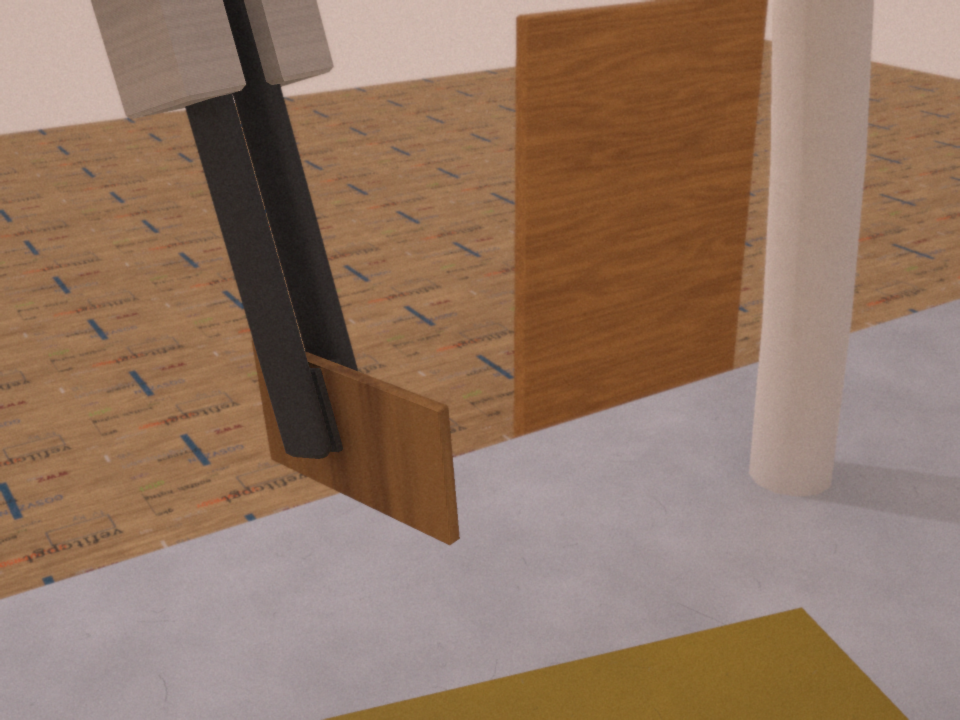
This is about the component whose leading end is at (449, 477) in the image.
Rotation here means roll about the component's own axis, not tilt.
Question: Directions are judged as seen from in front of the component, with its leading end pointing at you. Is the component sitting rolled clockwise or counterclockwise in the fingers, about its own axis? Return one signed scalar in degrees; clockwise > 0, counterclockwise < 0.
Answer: -3
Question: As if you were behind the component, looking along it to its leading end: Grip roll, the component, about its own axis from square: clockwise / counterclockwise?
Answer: Clockwise
